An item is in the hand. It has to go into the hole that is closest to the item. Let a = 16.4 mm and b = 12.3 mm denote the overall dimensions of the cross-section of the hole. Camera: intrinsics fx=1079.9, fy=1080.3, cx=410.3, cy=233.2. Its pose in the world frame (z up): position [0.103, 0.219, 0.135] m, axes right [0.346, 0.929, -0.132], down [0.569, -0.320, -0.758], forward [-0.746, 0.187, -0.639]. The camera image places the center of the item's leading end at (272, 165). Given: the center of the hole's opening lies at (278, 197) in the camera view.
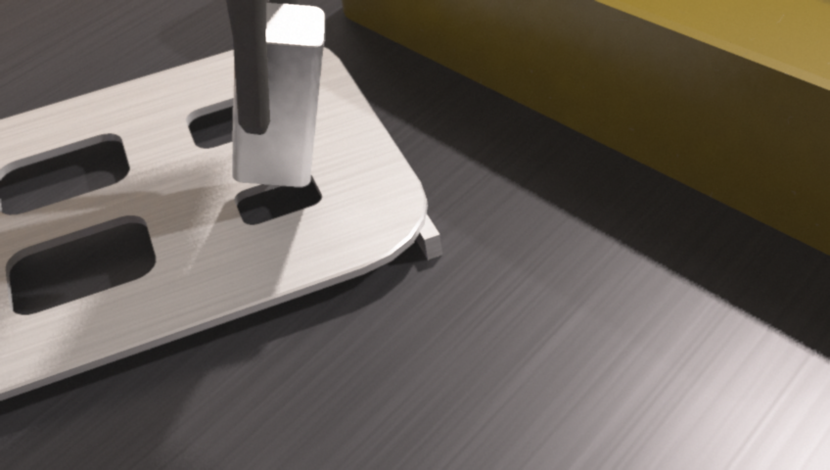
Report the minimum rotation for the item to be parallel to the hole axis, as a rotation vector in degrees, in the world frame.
[12, -13, 0]
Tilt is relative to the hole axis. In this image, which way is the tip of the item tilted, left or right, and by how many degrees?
Left, 13 degrees
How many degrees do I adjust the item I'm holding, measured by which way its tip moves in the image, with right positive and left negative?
13°
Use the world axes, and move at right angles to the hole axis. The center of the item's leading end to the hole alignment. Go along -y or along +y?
-y
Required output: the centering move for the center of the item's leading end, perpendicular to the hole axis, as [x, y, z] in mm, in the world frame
[1.7, -0.7, 0.0]
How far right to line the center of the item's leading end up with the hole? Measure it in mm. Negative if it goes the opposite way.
-1
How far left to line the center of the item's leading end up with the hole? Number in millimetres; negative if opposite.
1
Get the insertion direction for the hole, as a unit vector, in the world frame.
[0.00, 0.00, -1.00]
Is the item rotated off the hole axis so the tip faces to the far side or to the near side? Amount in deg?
Far side, 12°
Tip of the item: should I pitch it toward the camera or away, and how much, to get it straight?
Toward, 12°
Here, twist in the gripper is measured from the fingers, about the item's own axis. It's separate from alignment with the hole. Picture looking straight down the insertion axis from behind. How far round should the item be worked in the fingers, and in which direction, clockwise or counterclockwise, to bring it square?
16° clockwise
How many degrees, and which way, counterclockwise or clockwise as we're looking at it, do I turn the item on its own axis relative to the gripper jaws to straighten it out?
16 degrees clockwise
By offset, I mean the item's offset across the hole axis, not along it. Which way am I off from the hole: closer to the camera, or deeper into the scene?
Deeper into the scene.
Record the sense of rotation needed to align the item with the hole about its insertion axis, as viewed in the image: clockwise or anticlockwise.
anticlockwise
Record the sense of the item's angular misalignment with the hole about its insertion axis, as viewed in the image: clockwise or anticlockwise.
clockwise
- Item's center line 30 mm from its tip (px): (279, 43)
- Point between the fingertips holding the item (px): (271, 107)
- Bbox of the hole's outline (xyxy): [231, 168, 326, 228]
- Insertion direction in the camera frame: [0.13, 0.76, 0.64]
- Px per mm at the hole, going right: 5.1
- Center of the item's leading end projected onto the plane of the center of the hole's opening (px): (279, 192)
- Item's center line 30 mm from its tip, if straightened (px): (235, 29)
